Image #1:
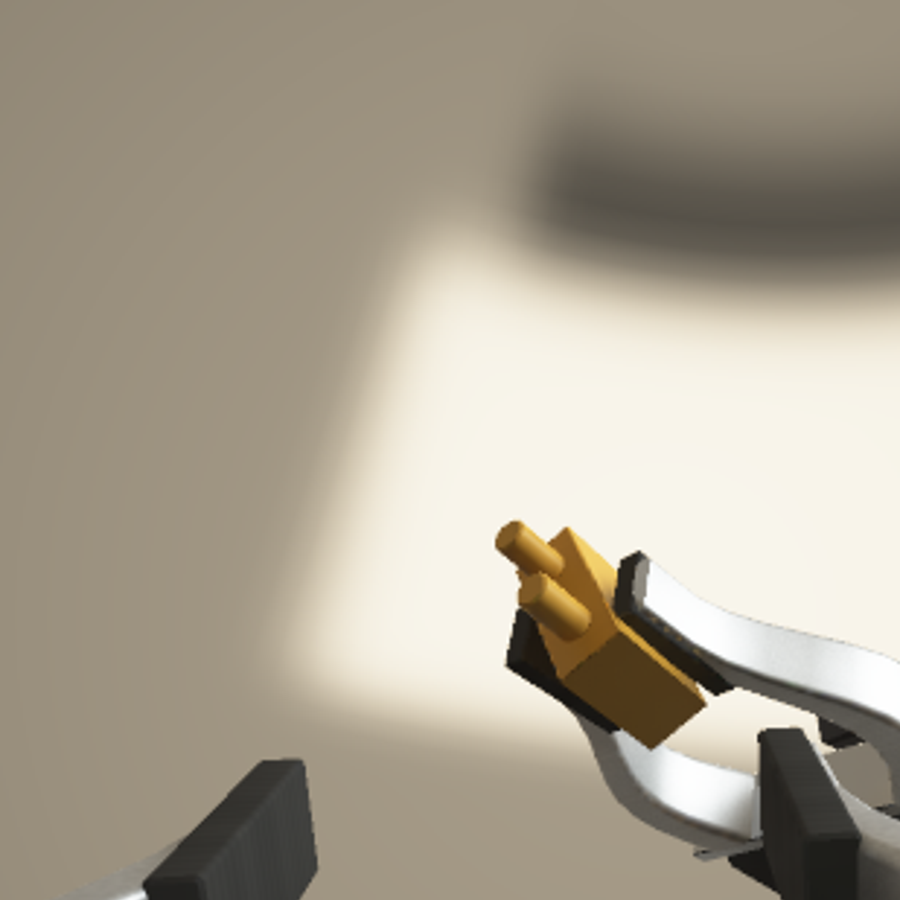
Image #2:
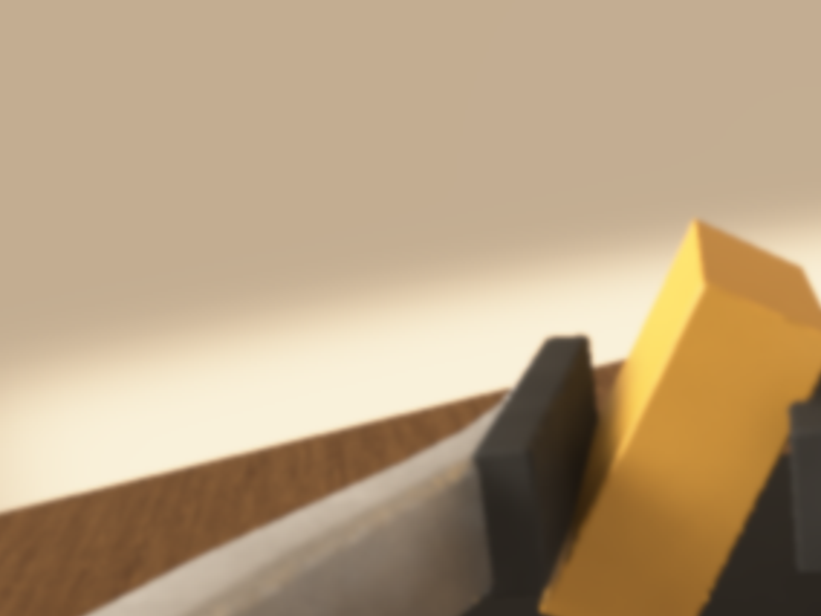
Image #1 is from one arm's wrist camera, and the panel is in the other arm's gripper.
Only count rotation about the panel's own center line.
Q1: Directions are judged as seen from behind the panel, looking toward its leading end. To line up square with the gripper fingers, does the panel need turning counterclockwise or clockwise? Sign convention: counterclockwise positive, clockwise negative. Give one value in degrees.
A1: 30
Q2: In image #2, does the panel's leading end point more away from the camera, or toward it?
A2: Away
